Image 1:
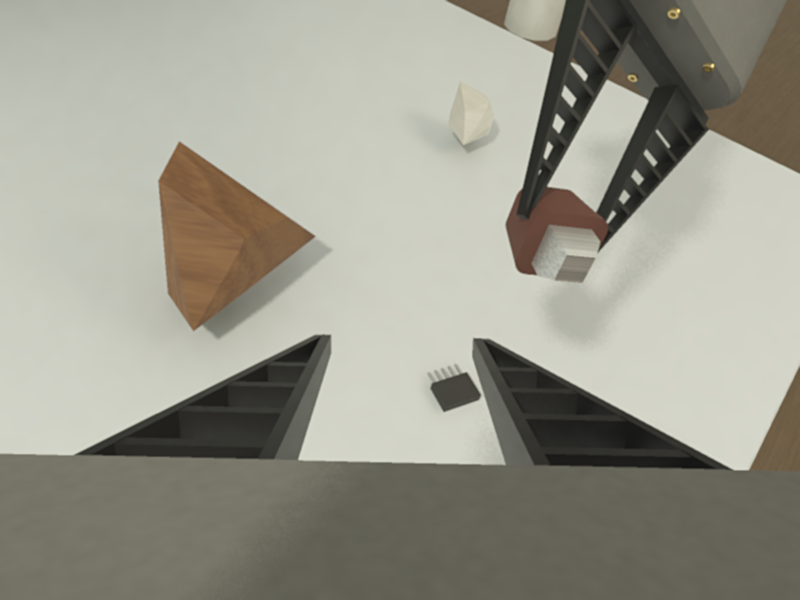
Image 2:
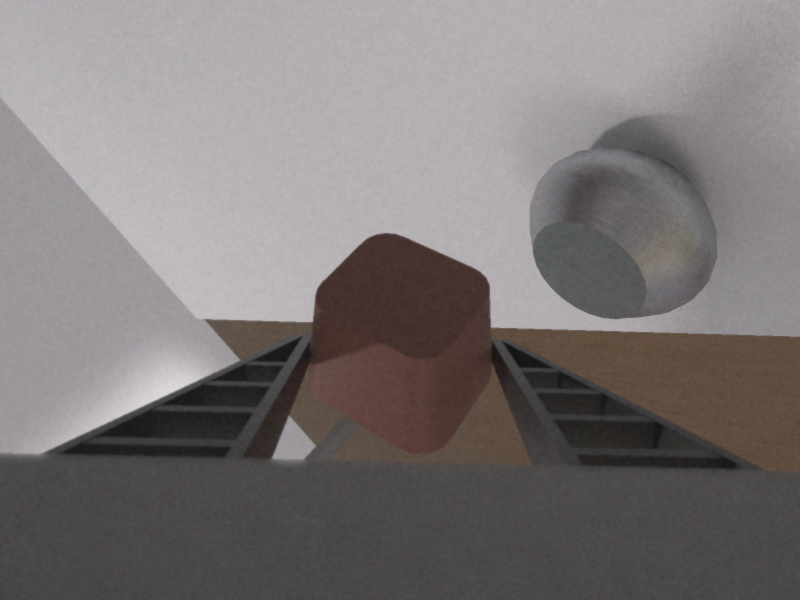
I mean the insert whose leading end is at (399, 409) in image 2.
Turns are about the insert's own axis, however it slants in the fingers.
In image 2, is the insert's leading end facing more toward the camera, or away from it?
away
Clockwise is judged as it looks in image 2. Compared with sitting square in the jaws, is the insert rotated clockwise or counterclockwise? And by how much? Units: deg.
32° clockwise
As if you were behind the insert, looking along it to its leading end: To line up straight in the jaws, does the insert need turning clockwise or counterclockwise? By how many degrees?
32° counterclockwise
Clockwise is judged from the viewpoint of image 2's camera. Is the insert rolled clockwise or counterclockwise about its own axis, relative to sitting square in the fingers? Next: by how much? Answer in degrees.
32° clockwise
